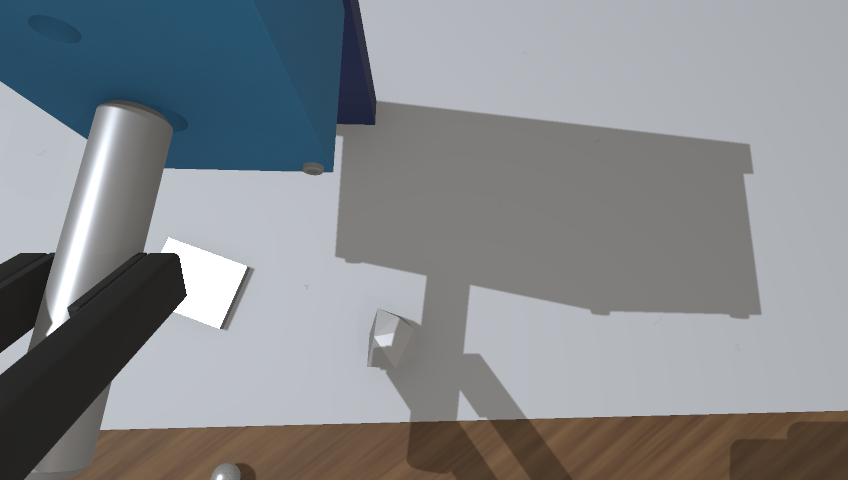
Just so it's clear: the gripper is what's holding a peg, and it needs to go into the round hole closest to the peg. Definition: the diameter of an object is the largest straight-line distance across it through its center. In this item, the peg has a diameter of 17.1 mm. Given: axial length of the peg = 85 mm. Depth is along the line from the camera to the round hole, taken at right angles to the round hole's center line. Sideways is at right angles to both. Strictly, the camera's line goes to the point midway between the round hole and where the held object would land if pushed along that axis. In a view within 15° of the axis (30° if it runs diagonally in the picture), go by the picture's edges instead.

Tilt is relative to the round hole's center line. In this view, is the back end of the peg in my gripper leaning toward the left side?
Yes
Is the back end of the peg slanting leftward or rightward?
It slants leftward.
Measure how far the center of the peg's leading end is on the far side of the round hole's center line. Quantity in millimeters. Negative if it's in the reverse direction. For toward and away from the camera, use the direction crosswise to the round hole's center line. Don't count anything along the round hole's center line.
-5.5
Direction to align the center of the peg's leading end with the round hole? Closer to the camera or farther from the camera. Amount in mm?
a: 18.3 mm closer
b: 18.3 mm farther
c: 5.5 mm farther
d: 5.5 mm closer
c
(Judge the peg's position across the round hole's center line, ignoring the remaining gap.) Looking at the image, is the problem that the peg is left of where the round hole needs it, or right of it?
It's left of it.
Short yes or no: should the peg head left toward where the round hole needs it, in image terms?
No
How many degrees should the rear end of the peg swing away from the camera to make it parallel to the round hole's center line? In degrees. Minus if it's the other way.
-3
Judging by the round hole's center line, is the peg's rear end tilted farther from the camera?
Yes
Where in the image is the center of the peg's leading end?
(137, 113)
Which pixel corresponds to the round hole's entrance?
(152, 118)
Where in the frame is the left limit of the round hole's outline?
(114, 109)
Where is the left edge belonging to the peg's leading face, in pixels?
(108, 104)
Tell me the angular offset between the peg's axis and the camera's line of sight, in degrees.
70°
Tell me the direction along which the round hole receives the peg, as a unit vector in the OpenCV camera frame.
[0.03, -0.97, 0.24]
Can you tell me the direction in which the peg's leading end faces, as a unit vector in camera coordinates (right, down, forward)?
[0.11, -0.97, 0.23]
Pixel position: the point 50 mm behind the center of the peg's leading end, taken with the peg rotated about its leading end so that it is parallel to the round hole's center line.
(103, 312)
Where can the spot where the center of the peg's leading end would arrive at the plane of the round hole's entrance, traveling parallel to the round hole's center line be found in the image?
(139, 106)
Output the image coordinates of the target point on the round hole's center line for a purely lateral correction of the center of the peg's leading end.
(151, 124)
